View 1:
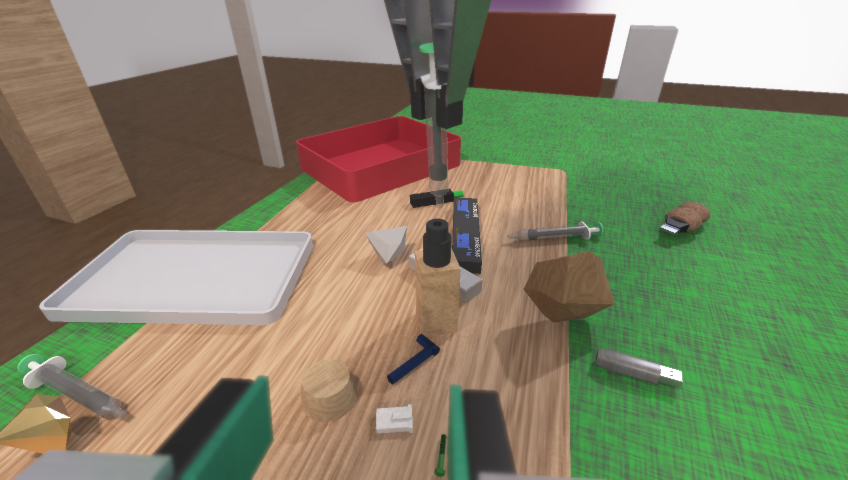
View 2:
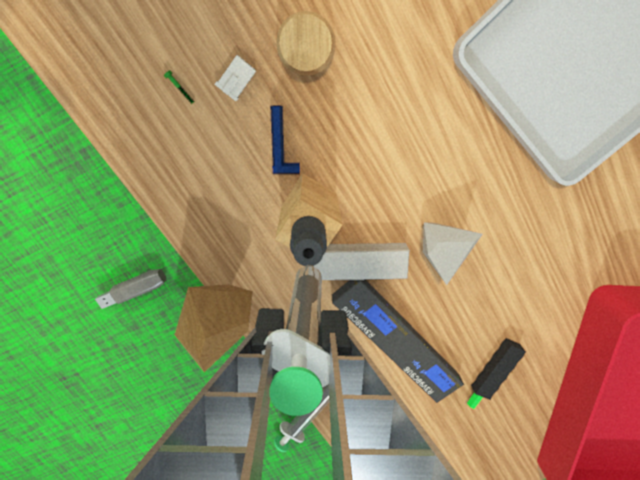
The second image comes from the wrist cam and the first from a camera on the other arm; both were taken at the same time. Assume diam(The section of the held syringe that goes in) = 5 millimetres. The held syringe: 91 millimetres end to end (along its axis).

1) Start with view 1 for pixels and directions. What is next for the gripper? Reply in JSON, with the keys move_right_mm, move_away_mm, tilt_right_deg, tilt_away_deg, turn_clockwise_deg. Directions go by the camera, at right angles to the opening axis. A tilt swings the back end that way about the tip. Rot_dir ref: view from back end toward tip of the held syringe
{"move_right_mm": -1.4, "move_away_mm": -2.3, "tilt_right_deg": 3, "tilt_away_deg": 6, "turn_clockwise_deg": 0}
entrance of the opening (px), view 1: (437, 223)
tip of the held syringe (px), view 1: (439, 206)
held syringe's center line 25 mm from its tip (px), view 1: (438, 170)
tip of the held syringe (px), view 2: (309, 268)
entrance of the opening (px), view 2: (308, 253)
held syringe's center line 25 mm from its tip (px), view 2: (307, 290)
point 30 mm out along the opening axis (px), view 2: (307, 283)
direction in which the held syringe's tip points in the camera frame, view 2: [0.02, -0.28, 0.96]
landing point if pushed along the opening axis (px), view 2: (309, 258)
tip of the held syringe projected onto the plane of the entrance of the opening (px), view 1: (439, 222)

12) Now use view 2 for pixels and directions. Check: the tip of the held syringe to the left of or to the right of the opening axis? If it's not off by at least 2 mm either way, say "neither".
neither

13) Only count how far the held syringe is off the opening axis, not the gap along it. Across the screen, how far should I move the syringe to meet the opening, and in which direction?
0.7 mm to the left
